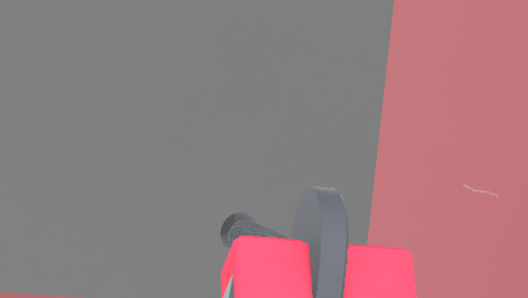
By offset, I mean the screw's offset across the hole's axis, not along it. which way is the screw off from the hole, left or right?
left

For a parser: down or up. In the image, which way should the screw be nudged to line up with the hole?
down

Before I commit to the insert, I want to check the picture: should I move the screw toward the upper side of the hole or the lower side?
Move it toward the lower side in the picture.
